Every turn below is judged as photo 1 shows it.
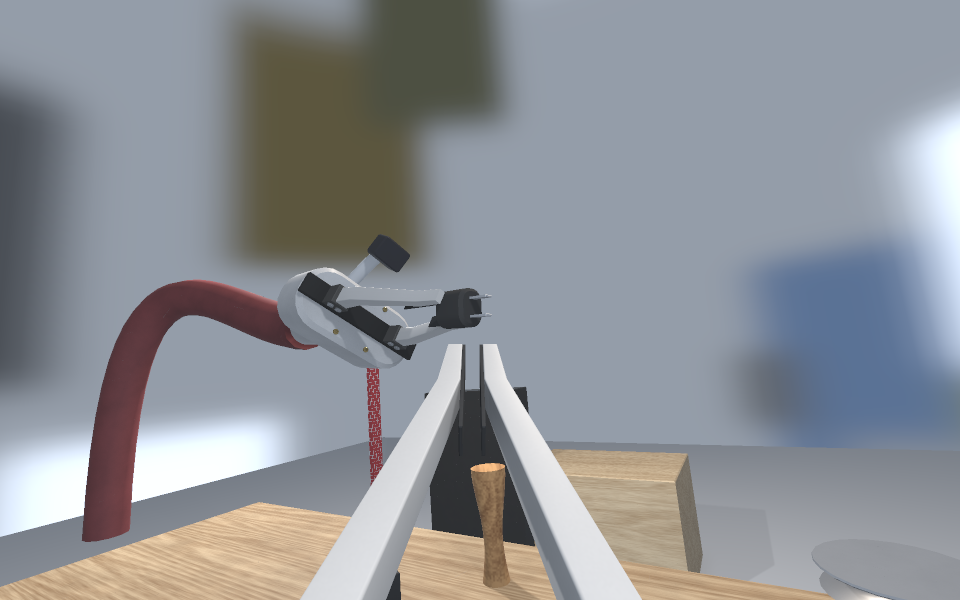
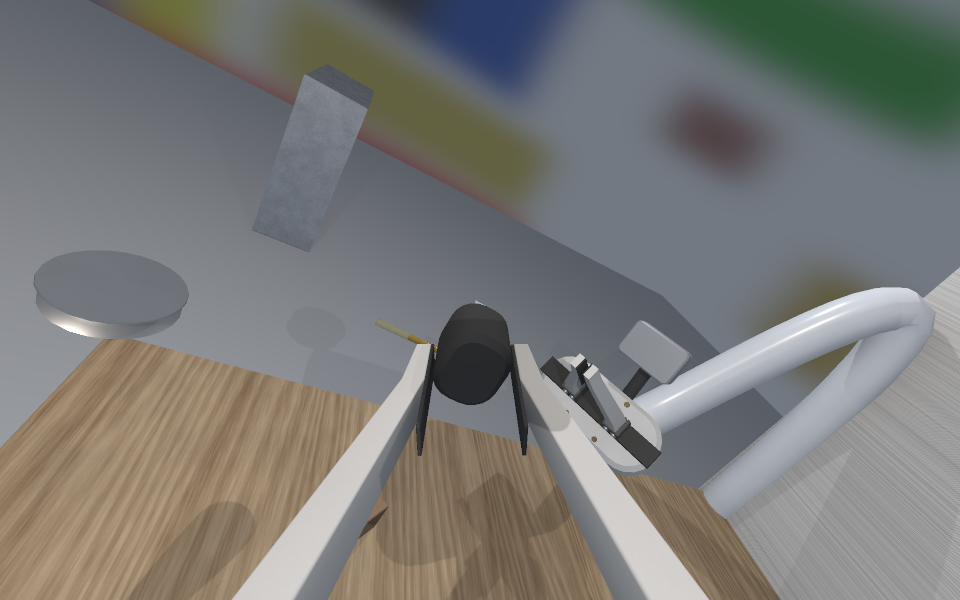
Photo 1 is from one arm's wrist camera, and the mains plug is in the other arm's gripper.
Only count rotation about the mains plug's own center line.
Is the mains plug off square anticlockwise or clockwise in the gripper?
anticlockwise
